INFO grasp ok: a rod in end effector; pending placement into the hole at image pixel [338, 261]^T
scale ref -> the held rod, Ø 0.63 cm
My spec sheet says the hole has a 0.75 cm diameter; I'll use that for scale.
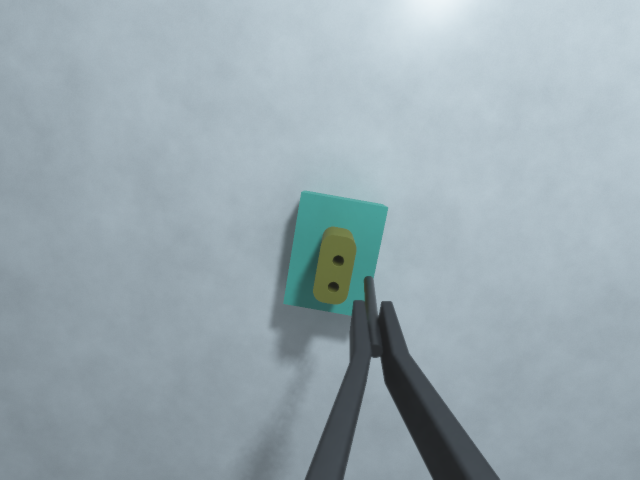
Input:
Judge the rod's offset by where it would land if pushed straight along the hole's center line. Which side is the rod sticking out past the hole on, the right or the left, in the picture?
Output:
right

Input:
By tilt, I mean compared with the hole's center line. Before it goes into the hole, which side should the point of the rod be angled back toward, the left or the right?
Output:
It should be angled back toward the left.

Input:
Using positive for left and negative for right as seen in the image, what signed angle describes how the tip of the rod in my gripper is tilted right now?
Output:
-5°

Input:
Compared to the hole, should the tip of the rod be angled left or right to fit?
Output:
Left.

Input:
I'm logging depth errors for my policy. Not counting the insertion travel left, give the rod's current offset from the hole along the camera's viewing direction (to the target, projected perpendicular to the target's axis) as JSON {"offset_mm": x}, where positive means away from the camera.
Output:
{"offset_mm": 12}

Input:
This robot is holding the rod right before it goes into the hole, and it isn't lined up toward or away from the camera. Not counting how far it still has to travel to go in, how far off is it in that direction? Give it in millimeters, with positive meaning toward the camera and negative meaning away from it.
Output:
-12 mm

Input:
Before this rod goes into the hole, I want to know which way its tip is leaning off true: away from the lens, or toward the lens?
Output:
Toward the lens
